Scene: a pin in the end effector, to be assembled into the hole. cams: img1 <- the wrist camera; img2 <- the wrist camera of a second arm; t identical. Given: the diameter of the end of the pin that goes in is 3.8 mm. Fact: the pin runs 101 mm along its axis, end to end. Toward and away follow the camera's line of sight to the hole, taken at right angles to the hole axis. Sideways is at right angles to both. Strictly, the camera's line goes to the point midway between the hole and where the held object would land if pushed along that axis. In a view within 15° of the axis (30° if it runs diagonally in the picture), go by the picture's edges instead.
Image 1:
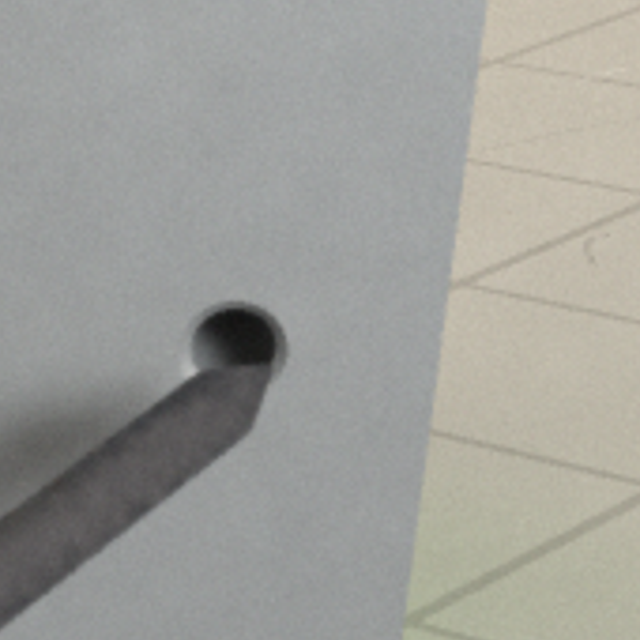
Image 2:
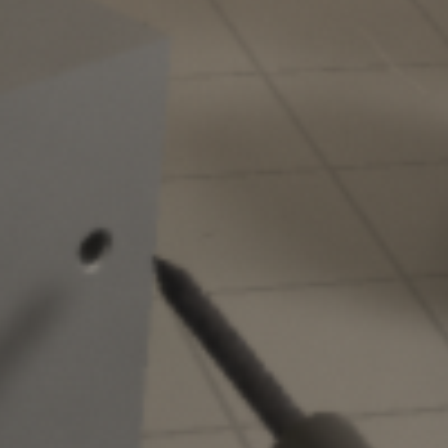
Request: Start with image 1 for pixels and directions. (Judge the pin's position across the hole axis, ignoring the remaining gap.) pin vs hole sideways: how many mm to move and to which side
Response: 1.7 mm, left

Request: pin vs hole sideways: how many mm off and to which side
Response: 1.7 mm, right

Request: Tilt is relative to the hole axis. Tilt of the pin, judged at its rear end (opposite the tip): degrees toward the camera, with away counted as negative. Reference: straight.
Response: -3°

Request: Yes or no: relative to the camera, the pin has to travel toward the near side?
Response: No

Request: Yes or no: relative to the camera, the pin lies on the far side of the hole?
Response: No

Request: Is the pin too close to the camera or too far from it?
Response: Too close

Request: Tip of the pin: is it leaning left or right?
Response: Right.
